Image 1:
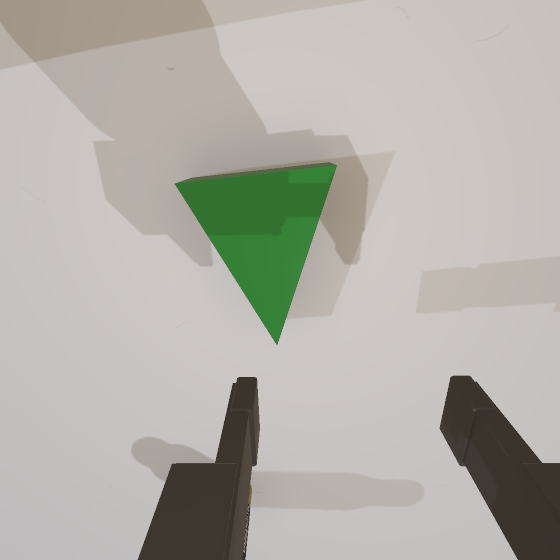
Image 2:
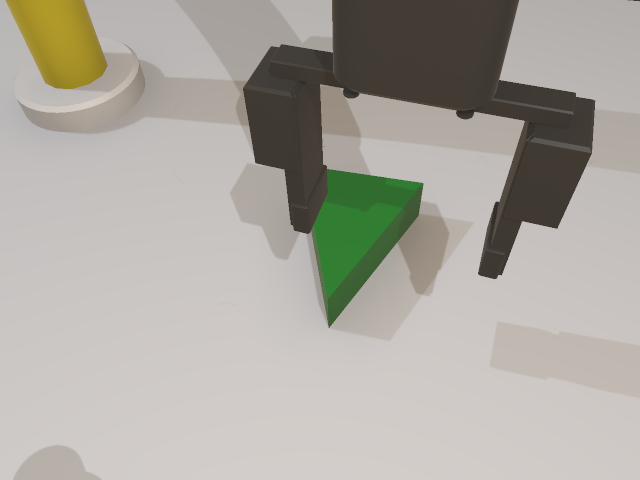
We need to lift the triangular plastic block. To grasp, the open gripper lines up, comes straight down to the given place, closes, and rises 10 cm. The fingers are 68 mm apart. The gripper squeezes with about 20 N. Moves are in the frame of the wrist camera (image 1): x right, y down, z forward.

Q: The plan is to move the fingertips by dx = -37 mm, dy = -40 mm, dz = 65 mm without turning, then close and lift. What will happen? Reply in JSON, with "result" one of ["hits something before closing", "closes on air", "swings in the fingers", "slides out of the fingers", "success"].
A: {"result": "success"}

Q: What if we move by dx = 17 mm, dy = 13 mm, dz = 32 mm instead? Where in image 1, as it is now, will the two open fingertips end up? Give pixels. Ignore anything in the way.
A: (299, 405) and (446, 405)
